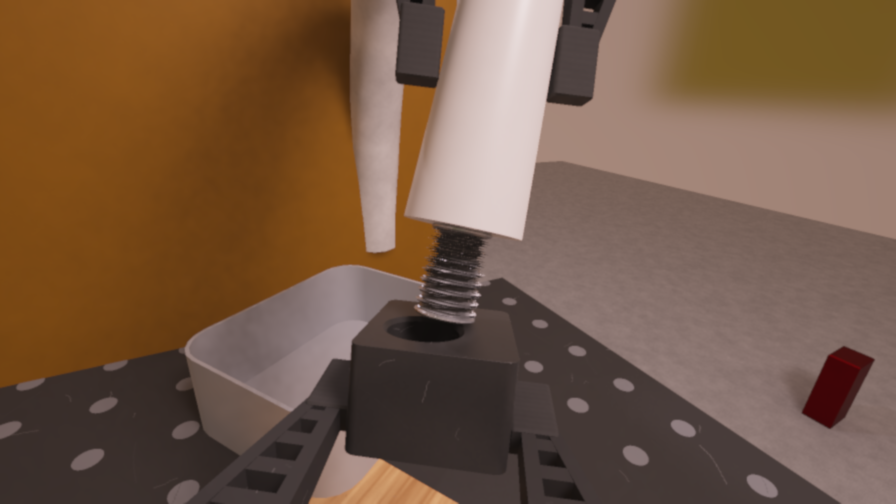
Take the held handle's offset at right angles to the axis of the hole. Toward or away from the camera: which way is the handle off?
Away from the camera
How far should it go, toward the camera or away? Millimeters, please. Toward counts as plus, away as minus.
+7.1 mm
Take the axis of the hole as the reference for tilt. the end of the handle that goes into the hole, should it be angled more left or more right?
right
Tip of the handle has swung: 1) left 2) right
1
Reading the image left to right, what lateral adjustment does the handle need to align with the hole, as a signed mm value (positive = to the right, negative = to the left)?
-4.6 mm
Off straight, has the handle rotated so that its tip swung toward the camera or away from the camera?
Toward the camera
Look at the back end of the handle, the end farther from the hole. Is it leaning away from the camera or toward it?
Away
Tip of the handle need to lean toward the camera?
No
